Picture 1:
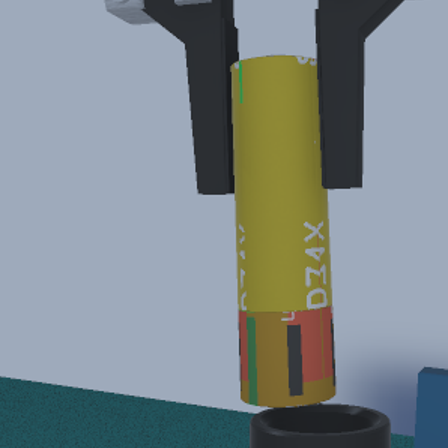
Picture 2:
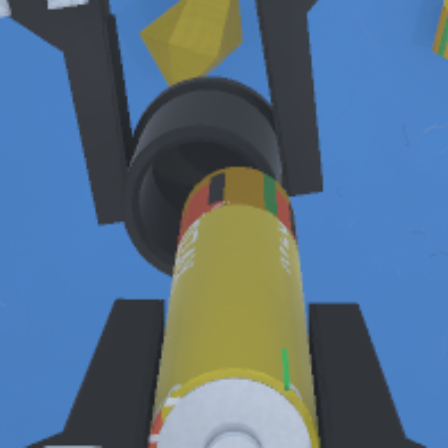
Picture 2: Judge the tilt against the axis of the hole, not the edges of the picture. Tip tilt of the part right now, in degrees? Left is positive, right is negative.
+1.9°
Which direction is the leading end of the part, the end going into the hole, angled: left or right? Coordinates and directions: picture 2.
left
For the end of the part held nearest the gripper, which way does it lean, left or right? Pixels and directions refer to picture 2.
right
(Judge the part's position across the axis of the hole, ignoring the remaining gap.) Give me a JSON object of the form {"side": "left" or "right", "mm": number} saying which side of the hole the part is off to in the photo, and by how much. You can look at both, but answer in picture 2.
{"side": "right", "mm": 6.5}
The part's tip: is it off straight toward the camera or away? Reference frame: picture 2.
Away, by 2.0°.
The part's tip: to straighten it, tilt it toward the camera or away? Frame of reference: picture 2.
Toward, by 2.0°.
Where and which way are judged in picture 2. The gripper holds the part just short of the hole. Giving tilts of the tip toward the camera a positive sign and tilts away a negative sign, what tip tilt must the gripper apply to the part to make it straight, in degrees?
+2.0°
